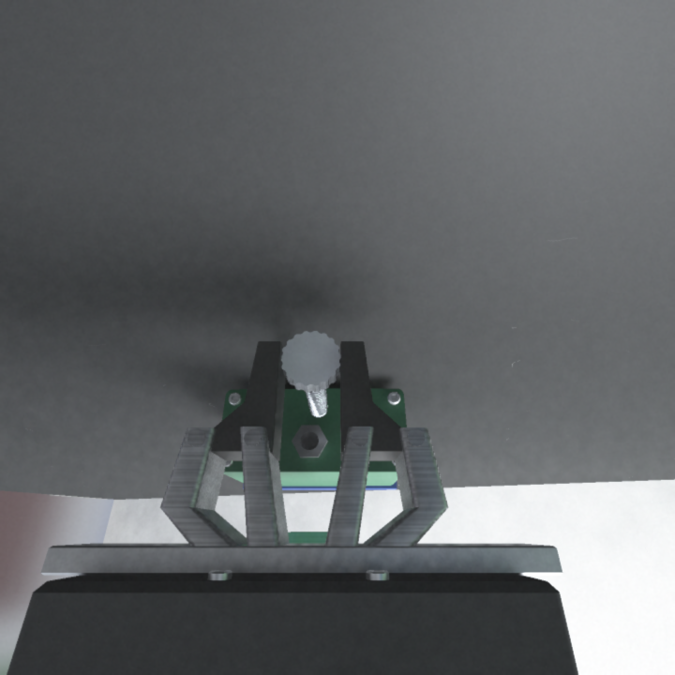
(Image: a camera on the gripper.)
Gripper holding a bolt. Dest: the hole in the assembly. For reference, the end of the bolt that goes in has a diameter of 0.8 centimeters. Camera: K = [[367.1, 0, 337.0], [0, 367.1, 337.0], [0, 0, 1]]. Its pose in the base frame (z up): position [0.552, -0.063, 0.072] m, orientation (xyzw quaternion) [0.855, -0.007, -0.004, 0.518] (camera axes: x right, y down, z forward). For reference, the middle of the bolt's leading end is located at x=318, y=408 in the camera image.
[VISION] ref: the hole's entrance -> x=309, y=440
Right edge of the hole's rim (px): x=318, y=440
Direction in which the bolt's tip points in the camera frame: [0.00, 0.46, 0.89]
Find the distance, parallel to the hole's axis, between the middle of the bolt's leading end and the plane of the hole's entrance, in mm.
Hard to tell when looking along the axis: roughly 6 to 26 mm. A side view would help.
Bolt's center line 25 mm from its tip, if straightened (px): x=314, y=389
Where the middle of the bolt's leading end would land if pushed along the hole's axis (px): x=321, y=420
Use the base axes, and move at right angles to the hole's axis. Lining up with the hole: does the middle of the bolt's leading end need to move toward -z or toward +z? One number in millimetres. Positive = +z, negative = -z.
9.8
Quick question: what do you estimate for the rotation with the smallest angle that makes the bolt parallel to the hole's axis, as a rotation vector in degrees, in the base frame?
[0, 0, 1]
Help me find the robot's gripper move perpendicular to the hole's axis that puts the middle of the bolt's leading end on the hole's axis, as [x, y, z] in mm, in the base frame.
[-5.6, 0.0, 9.8]
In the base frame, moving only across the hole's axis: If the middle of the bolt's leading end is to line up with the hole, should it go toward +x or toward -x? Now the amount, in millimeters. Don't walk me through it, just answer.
5.6 mm -x
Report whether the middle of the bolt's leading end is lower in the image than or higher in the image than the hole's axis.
Higher
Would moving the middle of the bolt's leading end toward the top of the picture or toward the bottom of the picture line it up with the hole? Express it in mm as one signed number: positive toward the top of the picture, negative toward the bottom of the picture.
-9.8
